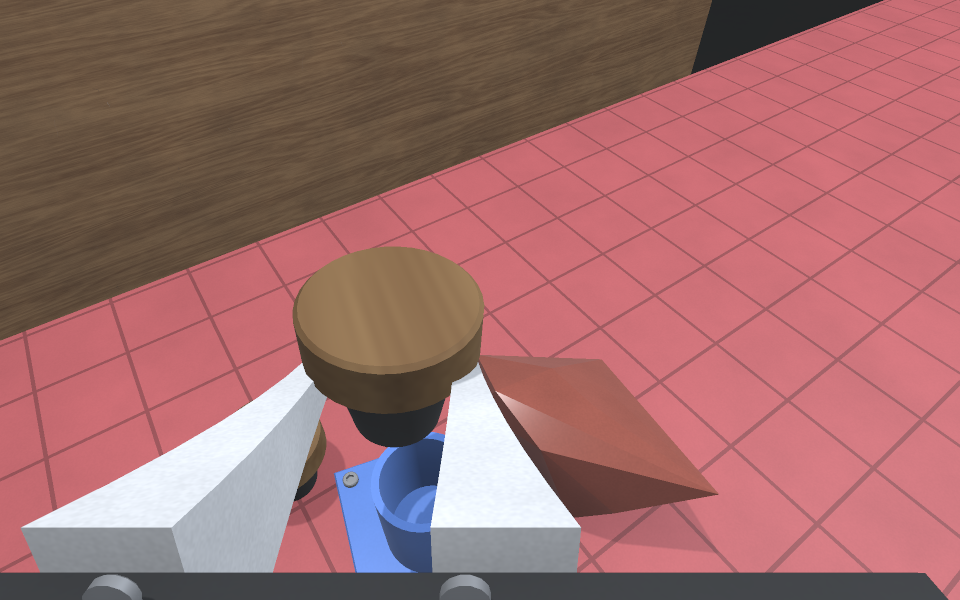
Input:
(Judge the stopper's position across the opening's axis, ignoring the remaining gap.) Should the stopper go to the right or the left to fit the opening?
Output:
It should go to the right.

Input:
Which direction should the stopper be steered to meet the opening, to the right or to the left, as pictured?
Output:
It should be steered to the right.

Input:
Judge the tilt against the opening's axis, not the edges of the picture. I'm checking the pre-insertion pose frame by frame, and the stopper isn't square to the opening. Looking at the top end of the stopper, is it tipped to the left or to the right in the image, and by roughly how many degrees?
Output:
To the right, about 4.5°

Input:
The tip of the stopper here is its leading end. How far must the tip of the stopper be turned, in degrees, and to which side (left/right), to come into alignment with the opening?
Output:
4.5 degrees, right

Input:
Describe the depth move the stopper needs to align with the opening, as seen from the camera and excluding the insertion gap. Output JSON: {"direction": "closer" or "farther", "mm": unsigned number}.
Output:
{"direction": "farther", "mm": 2}

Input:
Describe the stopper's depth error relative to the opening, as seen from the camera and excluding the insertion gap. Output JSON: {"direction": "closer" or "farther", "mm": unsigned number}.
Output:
{"direction": "closer", "mm": 2}

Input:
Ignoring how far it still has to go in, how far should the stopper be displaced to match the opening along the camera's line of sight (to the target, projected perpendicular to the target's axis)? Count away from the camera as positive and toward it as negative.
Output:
+2 mm

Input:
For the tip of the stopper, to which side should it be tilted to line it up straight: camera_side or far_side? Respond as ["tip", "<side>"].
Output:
["tip", "far_side"]
